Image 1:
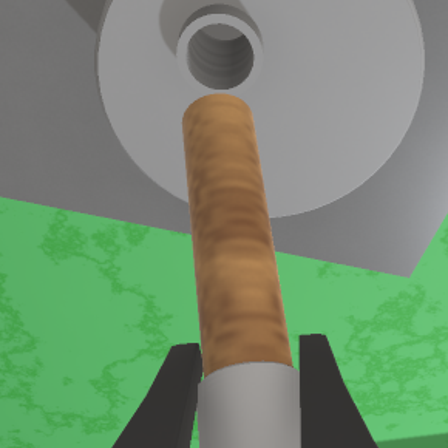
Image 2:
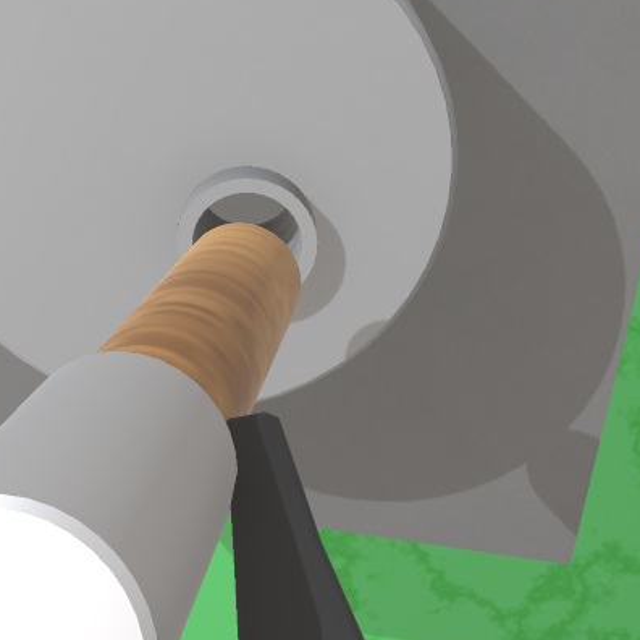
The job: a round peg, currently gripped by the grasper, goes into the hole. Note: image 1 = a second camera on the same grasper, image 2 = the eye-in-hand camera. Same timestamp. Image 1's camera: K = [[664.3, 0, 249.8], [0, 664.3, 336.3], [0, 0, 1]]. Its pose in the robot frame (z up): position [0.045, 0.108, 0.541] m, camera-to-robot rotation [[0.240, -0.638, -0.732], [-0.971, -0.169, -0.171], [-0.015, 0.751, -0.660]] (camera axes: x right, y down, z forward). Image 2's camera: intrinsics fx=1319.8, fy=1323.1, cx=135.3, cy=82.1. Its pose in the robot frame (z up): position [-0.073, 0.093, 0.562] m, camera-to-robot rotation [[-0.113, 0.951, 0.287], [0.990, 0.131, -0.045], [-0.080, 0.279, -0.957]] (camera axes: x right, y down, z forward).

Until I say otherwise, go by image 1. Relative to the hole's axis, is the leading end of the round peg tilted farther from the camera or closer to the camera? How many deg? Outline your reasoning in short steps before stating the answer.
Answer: If it were straight, the round peg would be seen about 31° from end-on
It's seen about 43° from end-on
Its back end leans 43 - 31 = 12° farther from the camera, so its leading end points closer to the camera
=> closer, 12°
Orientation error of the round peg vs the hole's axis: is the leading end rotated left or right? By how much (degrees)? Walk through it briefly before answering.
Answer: Leading end at (217, 122)
50 mm back along its center line: (250, 385)
If it were straight, that would be at (198, 343)
The difference has a component of 58.4 px right
At about 7.8 px/mm, that's 58.4 / 7.8 = 7.5 mm
Its back end leans asin(7.5 / 50) = 9° that way, so its leading end points left
=> left, 9°
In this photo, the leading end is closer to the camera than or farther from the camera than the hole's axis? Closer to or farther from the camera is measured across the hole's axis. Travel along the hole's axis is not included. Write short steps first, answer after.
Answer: Image 1: leading end at (217, 122), hole at (219, 58)
Image 2: leading end at (241, 282), hole at (247, 243)
Let g be the gap along the axis, d the offset away from image 1's camera, and s the offset to the right in image 1
s ≈ 0.7 mm
In image 1 it looks 10.2 mm out along the axis: 0.44 g + 0.9 d - 0.01 s = 10.2
In image 2 it looks 3.9 mm out along the axis: 0.39 g - 0.92 d - 0.02 s = 3.9
Solving: g = 17.1 mm, d = 3.0 mm
=> farther
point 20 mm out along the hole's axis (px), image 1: (214, 115)
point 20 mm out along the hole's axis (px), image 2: (247, 323)
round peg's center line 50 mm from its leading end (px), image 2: (125, 461)
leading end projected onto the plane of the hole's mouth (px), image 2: (241, 219)
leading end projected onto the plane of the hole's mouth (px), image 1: (221, 73)
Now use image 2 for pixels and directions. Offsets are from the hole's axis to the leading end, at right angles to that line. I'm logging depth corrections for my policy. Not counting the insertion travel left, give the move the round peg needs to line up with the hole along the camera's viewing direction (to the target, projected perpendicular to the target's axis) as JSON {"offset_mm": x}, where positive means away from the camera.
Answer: {"offset_mm": 3.0}
